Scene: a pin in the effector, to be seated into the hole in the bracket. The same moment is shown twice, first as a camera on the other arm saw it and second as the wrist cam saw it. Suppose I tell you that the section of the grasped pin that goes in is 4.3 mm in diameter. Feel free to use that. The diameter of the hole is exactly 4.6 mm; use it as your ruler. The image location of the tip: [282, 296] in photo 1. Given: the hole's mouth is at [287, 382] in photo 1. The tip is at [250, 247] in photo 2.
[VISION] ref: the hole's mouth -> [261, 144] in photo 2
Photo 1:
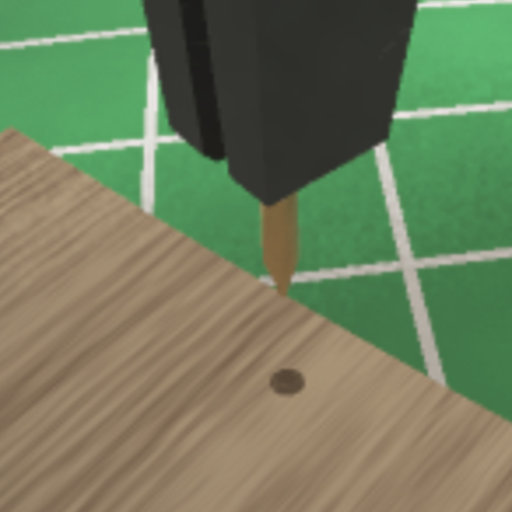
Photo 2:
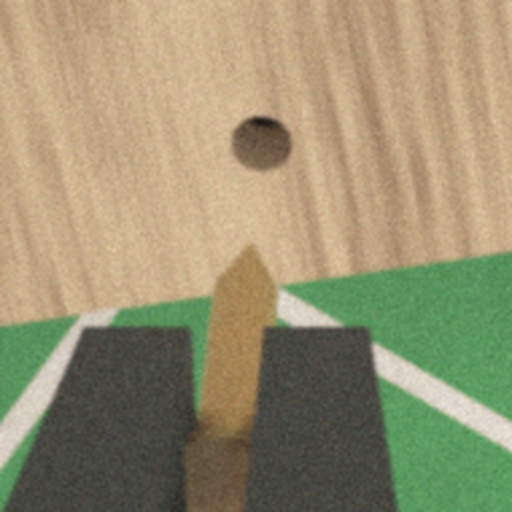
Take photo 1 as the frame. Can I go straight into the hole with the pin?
Yes. It's lined up and straight, so guide it straight in.
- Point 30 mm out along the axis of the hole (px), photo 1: [278, 203]
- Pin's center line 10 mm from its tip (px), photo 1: [280, 233]
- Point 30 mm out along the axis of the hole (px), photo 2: [239, 358]
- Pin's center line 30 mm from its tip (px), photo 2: [224, 501]
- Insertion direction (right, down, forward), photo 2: [0.00, -0.48, 0.88]
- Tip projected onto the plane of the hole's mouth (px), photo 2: [261, 144]
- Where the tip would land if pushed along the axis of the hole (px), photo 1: [287, 381]
